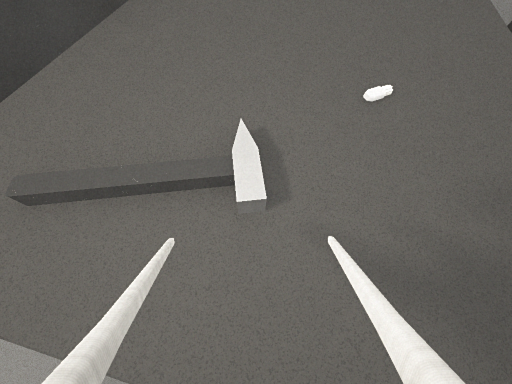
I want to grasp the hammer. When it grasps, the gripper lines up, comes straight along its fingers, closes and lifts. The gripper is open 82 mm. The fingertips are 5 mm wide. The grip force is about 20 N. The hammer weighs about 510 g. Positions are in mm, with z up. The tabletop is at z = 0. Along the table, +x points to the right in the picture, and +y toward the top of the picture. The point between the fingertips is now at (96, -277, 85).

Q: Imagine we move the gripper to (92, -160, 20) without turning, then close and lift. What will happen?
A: It's held firmly, and lifts cleanly.

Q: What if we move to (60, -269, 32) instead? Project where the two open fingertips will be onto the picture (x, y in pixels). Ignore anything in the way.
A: (150, 250) and (258, 249)

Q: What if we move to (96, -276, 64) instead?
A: (185, 248) and (317, 247)

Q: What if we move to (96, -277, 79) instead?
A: (177, 244) and (324, 242)

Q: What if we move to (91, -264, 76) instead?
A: (175, 223) and (312, 221)

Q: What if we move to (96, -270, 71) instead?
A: (183, 236) and (319, 235)

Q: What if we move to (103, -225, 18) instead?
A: (215, 206) and (304, 205)

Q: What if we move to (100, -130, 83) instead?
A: (210, 74) and (304, 74)

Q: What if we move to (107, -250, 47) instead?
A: (212, 220) and (322, 218)
